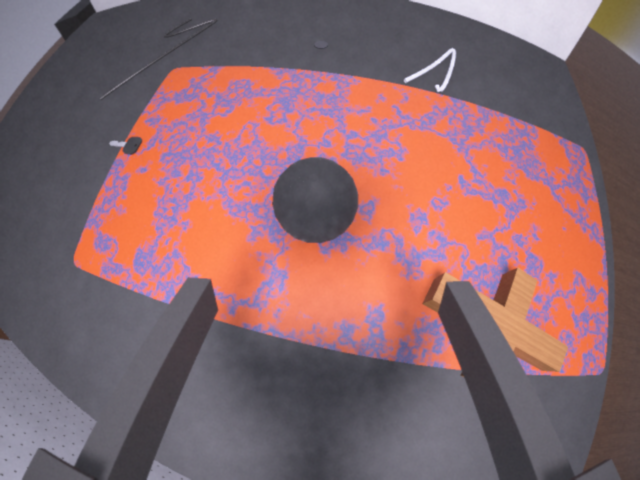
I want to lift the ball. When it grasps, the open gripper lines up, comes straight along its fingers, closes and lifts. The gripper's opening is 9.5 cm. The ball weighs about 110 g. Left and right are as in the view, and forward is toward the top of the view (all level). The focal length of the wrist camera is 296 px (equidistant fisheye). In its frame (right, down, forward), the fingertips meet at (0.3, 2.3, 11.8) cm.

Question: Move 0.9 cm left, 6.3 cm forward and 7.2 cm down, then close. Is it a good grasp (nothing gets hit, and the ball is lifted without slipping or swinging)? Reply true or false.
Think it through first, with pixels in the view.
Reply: Open fingertips: (247, 220) and (381, 221)
Their height above the table: 5.9 cm
Way in: clear.
Between the pads: nothing. They close 0.3 cm short of it.
Answer: false
